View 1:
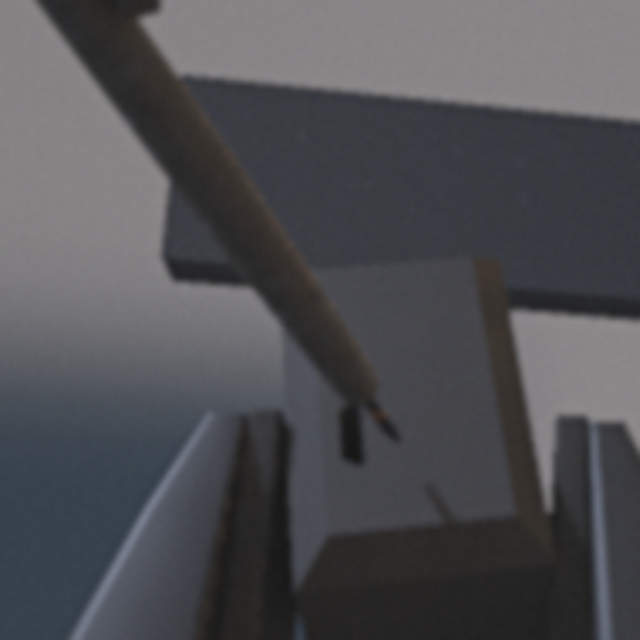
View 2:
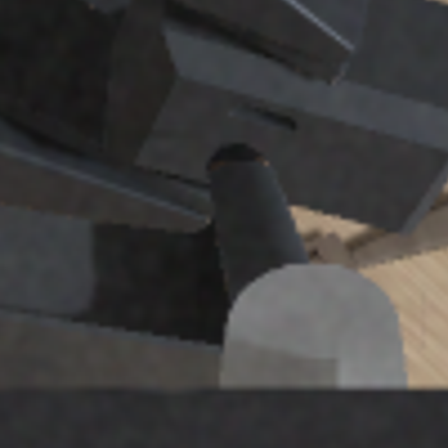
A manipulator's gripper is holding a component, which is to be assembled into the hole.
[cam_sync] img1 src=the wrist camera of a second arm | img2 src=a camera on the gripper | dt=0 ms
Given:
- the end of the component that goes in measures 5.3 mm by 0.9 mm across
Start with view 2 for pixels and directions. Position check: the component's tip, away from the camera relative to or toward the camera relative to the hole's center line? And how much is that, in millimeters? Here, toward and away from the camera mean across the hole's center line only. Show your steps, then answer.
View 2: tip at (233, 146), hole at (265, 117)
View 1: tip at (391, 432), hole at (352, 433)
Let g be the gap along the axis, d the offset away from view 2's camera, and s the offset to the right in view 2
s ≈ -2.7 mm
In view 2 it looks 2.5 mm out along the axis: 0.73 g + 0.68 d + 0.01 s = 2.5
In view 1 it looks 2.5 mm across the axis (right is positive): 0.95 d - 0.31 s = 2.5
Solving: g = 1.8 mm, d = 1.8 mm
Answer: Away, 1.8 mm
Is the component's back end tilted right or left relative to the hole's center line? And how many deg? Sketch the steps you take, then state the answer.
Tip at (233, 146)
10 mm back along its center line: (249, 203)
If it were straight, that would be at (230, 236)
The difference has a component of 17.8 px right
At about 12.16 px/mm, that's 17.8 / 12.16 = 1.5 mm
Its back end leans asin(1.5 / 10) = 9° that way, so its tip points left
Answer: Right, 9°
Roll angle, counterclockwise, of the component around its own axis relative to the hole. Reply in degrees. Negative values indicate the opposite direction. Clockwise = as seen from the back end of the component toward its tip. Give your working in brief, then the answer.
Across its tip, its midline runs from (218, 147) to (249, 145)
Matched to the hole, that would run from (218, 142) to (248, 150)
So it's rolled about 20° counterclockwise
Answer: +20
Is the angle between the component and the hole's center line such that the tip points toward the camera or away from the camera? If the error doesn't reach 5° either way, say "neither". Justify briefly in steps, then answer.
If it were straight, the component would be seen about 48° from end-on
It's seen about 28° from end-on
Its back end leans 48 - 28 = 20° toward the camera, so its tip points away from the camera
Answer: Away
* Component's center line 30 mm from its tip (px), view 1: (130, 69)
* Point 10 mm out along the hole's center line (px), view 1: (337, 323)
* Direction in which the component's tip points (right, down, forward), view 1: [0.32, 0.57, 0.76]
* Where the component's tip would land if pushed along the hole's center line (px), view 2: (234, 131)
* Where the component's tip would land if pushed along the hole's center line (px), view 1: (393, 450)
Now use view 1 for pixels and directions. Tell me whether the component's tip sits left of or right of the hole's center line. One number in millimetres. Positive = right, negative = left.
+2.6
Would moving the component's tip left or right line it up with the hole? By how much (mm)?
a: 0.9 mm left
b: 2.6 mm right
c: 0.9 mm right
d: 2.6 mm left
d
